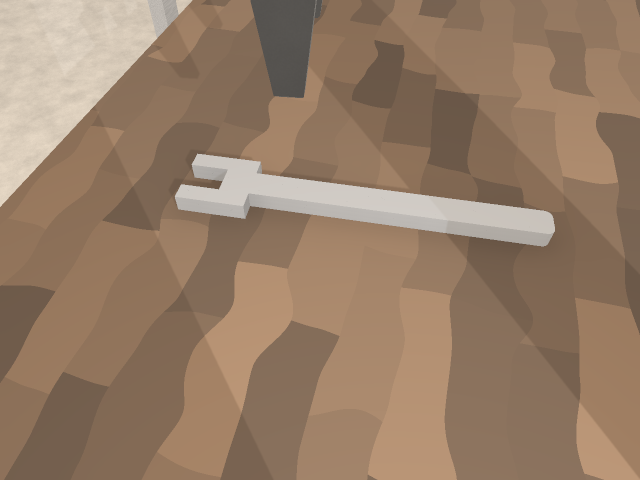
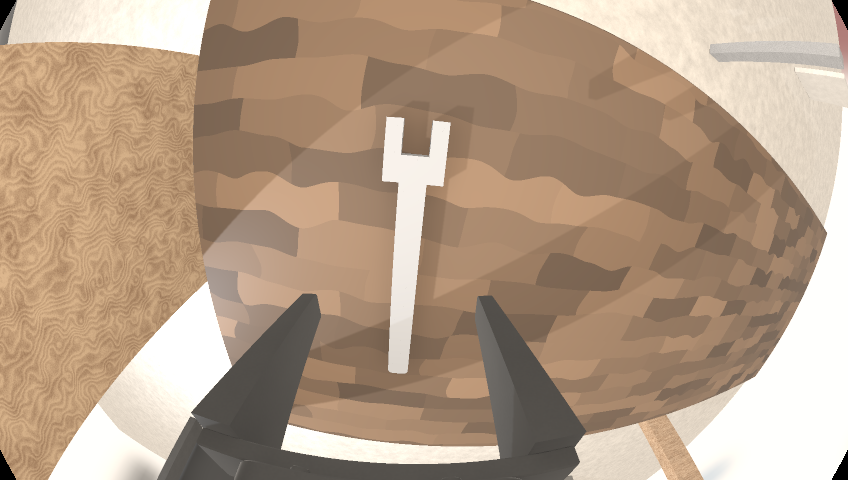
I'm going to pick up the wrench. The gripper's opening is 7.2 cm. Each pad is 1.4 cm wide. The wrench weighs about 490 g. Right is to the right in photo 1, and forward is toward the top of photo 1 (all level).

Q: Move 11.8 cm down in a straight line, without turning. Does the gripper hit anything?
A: Yes
